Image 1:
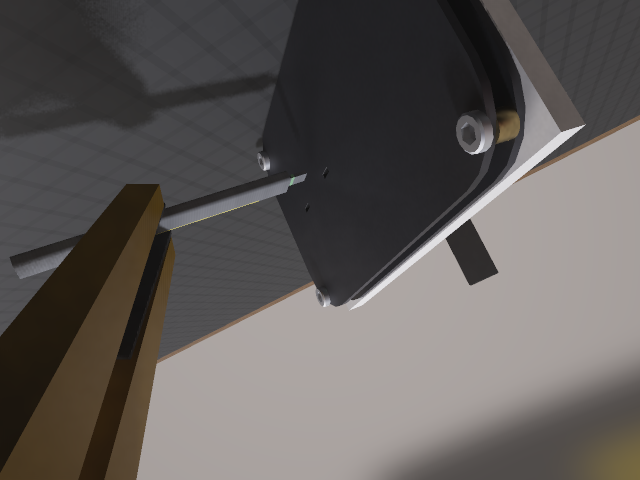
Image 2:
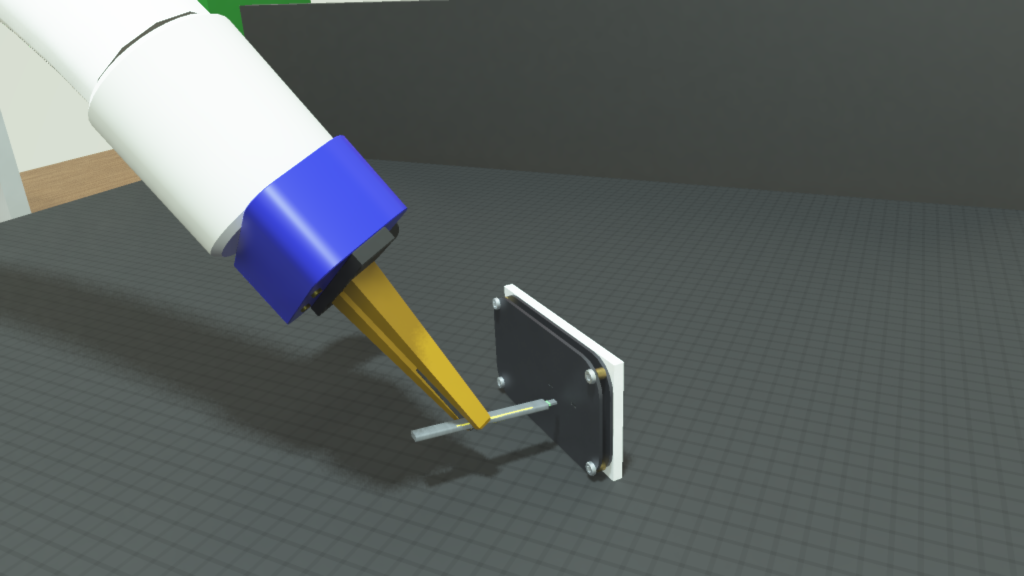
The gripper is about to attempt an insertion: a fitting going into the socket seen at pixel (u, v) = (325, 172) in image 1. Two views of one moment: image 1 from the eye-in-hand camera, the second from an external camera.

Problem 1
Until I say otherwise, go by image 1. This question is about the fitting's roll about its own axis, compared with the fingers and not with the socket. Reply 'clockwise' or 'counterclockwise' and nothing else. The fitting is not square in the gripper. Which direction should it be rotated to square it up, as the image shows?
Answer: counterclockwise

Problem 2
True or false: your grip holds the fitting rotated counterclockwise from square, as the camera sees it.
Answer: False

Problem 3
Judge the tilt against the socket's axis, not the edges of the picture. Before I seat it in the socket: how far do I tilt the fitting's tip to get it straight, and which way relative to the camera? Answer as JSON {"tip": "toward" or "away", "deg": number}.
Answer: {"tip": "toward", "deg": 3.0}

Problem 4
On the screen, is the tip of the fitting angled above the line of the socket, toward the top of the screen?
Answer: Yes

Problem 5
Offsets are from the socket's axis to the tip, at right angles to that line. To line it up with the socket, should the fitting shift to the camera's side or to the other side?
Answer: the camera's side
